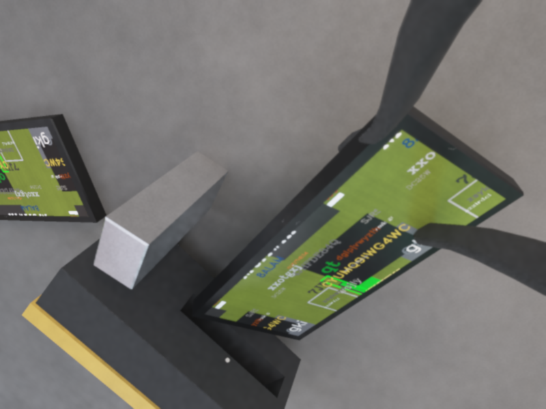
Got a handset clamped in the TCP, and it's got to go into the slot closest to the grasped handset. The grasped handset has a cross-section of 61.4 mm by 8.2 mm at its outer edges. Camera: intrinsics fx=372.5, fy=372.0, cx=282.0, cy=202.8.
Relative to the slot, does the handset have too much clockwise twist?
No.

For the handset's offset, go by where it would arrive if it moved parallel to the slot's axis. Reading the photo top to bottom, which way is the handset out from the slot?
Toward the top

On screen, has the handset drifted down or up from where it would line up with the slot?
Up

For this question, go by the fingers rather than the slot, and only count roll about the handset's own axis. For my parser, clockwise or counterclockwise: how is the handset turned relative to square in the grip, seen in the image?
counterclockwise

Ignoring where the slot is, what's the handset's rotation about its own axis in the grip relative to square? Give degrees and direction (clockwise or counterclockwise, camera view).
28.2° counterclockwise

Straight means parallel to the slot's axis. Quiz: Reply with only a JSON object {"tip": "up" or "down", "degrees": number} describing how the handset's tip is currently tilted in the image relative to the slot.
{"tip": "down", "degrees": 5.0}

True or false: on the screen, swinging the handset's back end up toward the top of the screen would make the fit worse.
True

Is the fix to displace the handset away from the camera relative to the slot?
No

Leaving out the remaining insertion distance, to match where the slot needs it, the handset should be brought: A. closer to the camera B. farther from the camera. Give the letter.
A

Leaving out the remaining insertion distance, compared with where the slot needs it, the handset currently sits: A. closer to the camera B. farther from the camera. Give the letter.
B

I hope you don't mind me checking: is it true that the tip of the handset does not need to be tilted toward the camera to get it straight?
No
